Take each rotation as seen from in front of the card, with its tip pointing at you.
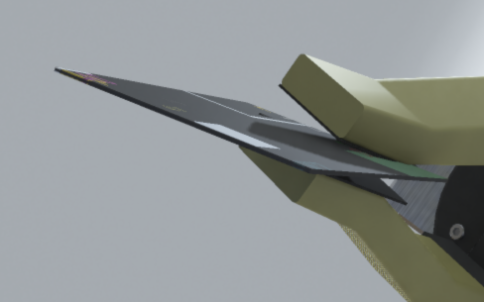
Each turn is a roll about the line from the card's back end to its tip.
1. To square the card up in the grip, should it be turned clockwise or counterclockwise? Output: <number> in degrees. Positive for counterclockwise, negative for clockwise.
-17

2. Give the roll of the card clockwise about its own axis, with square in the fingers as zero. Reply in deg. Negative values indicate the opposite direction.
-17
